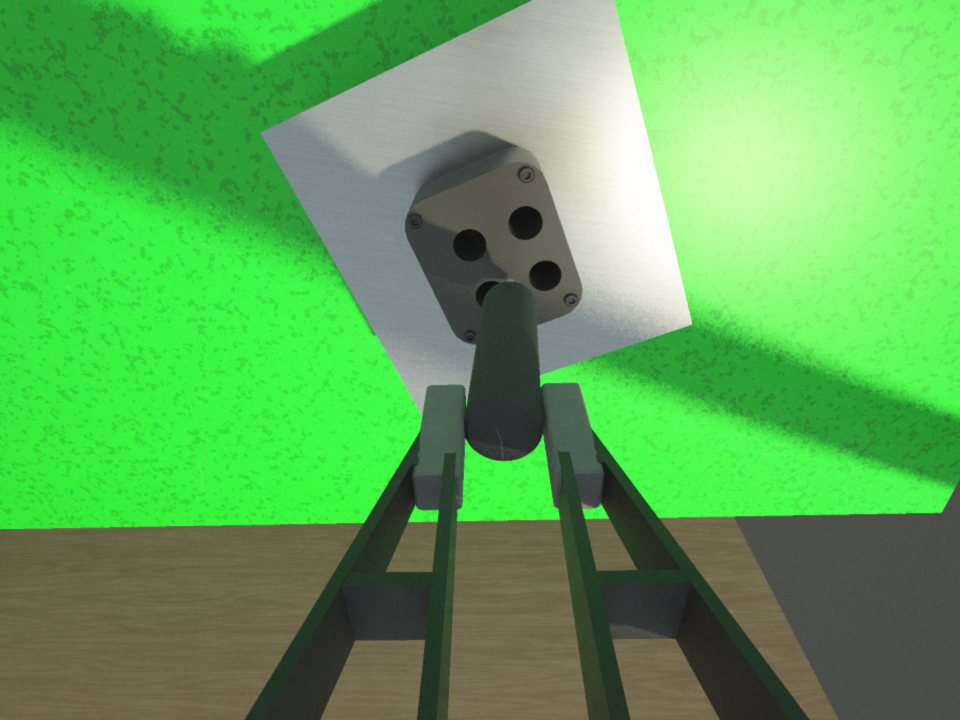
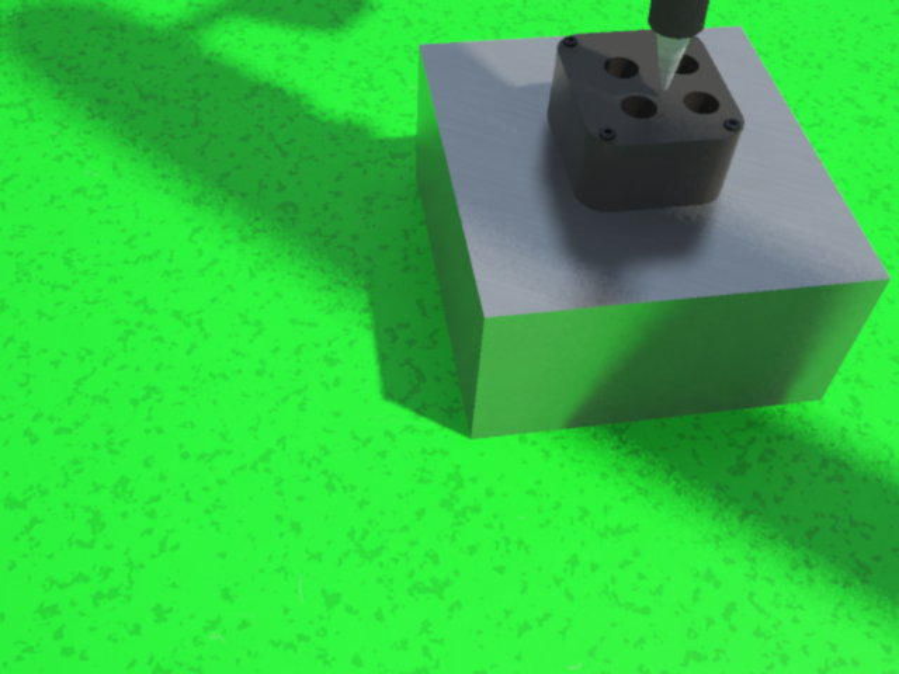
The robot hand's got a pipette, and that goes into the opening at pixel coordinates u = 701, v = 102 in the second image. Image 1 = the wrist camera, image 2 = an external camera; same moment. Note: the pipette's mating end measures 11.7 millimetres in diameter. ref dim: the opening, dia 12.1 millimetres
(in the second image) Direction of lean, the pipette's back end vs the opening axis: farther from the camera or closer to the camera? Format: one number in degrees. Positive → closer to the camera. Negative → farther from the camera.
-2
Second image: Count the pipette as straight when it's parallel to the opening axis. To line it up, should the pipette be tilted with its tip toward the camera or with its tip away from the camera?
Tilt it 2° with its tip away from the camera.
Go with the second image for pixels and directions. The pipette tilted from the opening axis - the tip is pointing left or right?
Right
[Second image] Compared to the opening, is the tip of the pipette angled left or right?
Right.
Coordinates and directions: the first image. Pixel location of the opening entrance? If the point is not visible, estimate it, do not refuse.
[545, 275]
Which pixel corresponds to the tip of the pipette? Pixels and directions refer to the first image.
[510, 281]
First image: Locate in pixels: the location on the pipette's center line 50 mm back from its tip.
[507, 343]
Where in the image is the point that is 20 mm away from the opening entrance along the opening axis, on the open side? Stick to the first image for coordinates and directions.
[550, 298]
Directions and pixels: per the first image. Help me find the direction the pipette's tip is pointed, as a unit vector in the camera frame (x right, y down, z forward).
[0.07, -0.48, 0.88]
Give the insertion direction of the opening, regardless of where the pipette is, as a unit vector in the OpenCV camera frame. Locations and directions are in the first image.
[0.01, -0.51, 0.86]
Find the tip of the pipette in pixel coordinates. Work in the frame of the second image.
[664, 87]
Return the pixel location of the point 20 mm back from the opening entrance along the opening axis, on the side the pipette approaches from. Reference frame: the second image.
[716, 50]
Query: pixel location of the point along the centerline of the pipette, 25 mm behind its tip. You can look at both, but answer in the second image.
[676, 17]
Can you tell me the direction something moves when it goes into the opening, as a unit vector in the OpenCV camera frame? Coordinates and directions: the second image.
[-0.04, 0.63, 0.77]
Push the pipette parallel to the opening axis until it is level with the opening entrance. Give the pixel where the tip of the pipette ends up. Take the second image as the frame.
[661, 97]
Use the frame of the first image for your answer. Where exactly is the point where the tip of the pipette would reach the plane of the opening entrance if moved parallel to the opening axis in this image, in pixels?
[509, 277]
